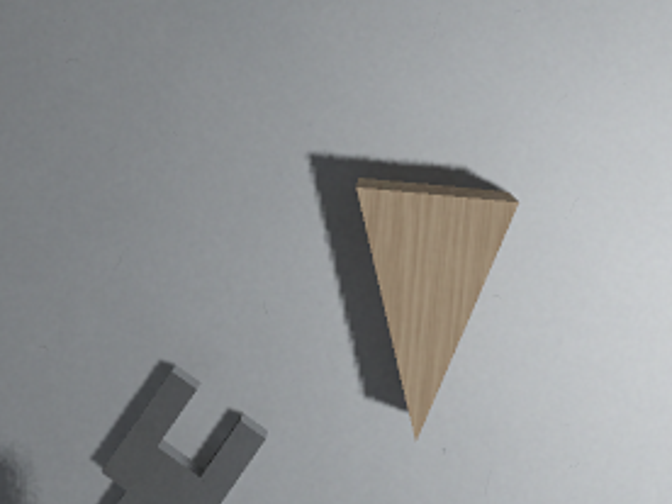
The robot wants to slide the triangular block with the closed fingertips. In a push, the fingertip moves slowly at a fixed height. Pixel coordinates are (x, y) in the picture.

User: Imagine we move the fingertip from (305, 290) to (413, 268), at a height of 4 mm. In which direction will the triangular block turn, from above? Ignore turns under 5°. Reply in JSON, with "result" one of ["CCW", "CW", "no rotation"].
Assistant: {"result": "no rotation"}
